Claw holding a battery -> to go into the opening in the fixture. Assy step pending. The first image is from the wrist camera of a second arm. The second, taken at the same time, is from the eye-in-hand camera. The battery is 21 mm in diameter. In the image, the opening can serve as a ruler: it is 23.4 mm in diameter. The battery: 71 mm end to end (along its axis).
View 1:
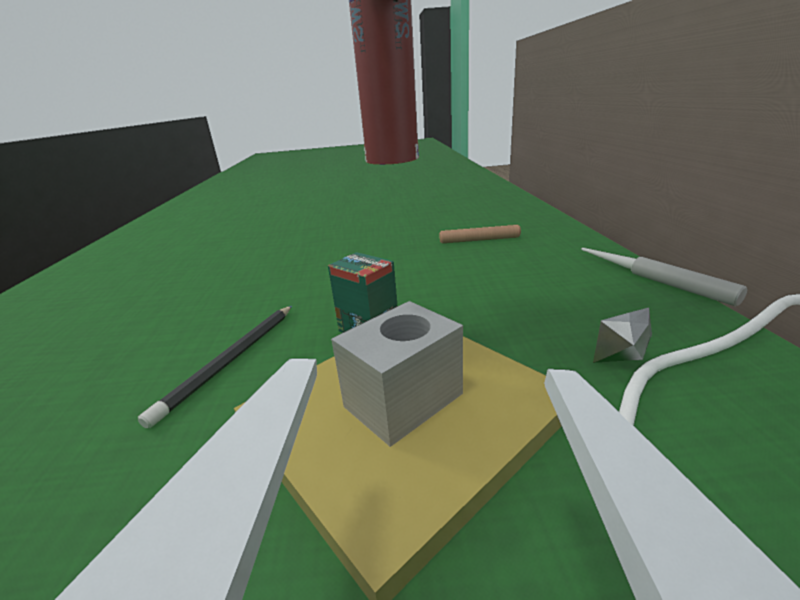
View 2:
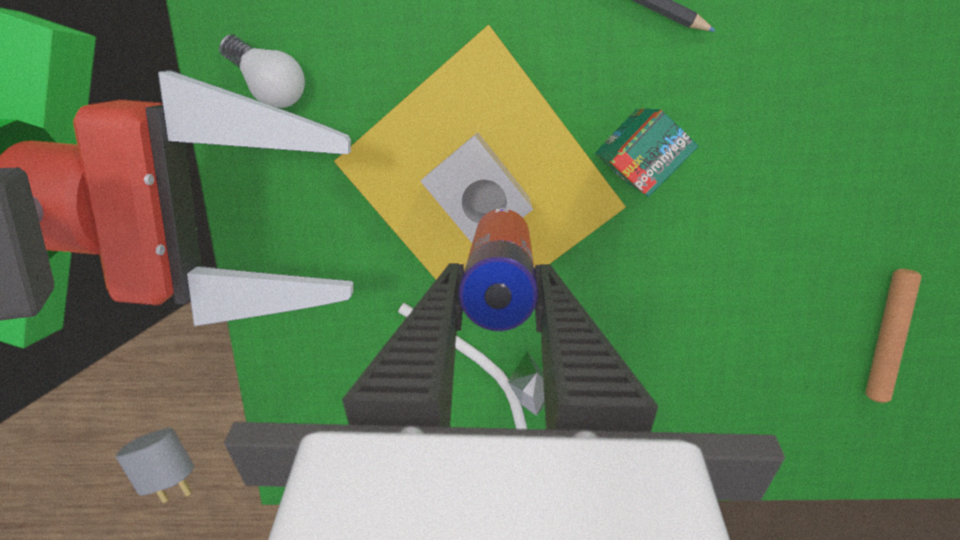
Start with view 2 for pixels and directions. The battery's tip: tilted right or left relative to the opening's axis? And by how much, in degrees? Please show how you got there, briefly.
Tip at (502, 235)
50 mm back along its center line: (499, 273)
If it were straight, that would be at (502, 273)
The difference has a component of 3.2 px left
At about 3.33 px/mm, that's 3.2 / 3.33 = 1.0 mm
Its back end leans asin(1.0 / 50) = 1° that way, so its tip points right
Final answer: Right, 1 degree
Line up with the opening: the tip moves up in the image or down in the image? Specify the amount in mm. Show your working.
Tip at (502, 235), opening at (484, 202)
Gap along the axis ≈ 71.7 mm
Pushed straight in, it lands at (502, 202)
Its miss has a component of 0.3 px down in the image
Scale that way ≈ 1.93 px/mm
Offset = 0.3 / 1.93 = 0.2 mm
Final answer: Up, 0.2 mm
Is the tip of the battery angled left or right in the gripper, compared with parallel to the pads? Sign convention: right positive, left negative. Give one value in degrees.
1
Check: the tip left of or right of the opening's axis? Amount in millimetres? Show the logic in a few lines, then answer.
Tip at (502, 235), opening at (484, 202)
Gap along the axis ≈ 71.7 mm
Pushed straight in, it lands at (502, 202)
Its miss has a component of 18.0 px right
Scale that way ≈ 1.95 px/mm
Offset = 18.0 / 1.95 = 9.2 mm
Final answer: Right, 9.2 mm
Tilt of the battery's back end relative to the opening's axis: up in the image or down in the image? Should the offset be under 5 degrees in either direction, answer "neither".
neither
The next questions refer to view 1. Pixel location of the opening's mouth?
(405, 327)
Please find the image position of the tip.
(392, 160)
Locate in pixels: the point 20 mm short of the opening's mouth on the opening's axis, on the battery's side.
(402, 287)
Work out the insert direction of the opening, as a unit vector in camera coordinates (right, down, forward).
[0.07, 0.89, 0.46]
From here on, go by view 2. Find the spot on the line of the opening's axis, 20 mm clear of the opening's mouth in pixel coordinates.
(482, 209)
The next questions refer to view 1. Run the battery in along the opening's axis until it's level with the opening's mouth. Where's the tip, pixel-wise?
(404, 317)
